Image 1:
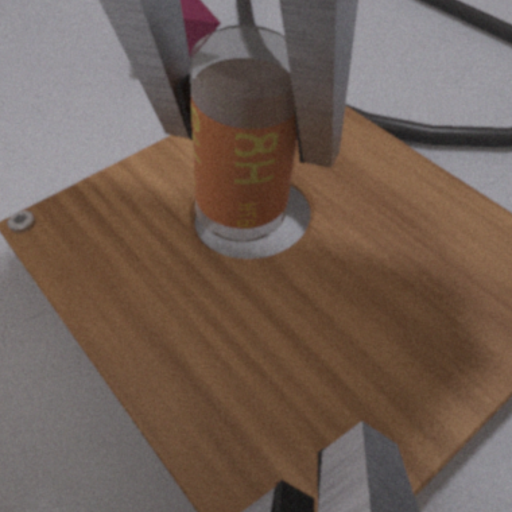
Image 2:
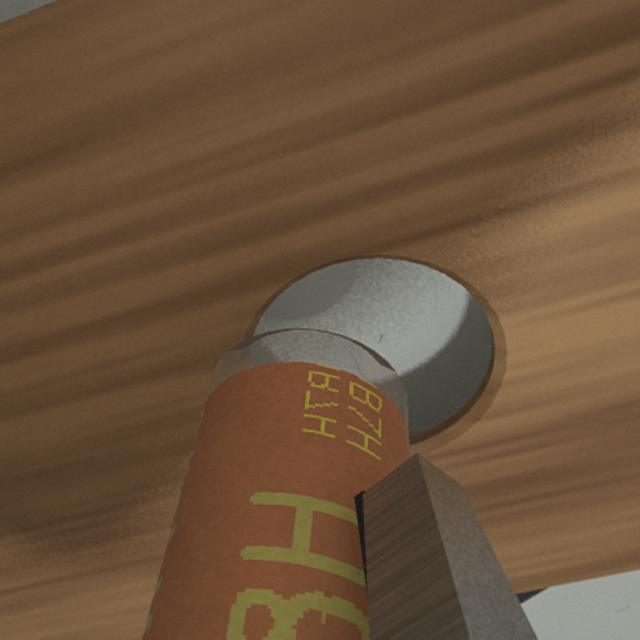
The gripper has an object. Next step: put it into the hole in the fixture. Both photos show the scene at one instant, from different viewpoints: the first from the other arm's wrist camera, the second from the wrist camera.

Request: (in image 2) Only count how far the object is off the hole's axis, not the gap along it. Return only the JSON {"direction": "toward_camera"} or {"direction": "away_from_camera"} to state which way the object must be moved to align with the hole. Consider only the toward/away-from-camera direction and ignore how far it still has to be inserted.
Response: {"direction": "away_from_camera"}
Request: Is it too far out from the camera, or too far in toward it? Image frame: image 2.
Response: Too far in toward the camera, 5.4 mm.
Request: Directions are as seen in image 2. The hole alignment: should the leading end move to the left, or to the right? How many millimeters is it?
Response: right, 7.6 mm
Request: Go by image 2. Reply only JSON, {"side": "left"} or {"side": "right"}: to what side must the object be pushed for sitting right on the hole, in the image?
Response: {"side": "right"}
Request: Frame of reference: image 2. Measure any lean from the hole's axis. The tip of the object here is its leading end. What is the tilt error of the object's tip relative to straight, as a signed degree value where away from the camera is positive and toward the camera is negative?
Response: -5.7°
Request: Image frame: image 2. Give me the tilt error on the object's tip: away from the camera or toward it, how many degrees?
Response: Toward the camera, 5.7°
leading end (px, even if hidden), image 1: (241, 211)
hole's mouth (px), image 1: (252, 210)
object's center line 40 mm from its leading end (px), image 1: (248, 76)
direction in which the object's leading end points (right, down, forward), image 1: [-0.12, 0.64, 0.76]
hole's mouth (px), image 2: (371, 369)
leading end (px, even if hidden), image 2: (308, 388)
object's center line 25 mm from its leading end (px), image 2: (283, 604)
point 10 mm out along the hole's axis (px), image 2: (379, 424)
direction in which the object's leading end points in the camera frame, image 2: [0.13, -0.60, 0.79]
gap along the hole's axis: 9.3 mm
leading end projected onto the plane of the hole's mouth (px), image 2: (307, 338)
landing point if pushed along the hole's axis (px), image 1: (244, 236)
